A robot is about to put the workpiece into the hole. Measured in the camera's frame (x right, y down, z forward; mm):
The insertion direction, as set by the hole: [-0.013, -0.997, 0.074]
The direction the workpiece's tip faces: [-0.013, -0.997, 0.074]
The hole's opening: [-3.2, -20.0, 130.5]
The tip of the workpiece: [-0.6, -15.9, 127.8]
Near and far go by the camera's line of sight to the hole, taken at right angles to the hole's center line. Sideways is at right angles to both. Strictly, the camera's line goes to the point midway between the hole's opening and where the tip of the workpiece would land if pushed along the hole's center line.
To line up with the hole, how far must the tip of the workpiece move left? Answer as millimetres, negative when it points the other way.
2.6
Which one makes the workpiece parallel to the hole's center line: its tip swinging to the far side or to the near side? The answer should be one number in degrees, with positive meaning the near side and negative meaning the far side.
0
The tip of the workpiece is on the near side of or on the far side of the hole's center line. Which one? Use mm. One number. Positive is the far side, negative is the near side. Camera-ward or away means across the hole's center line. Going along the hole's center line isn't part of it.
-2.4
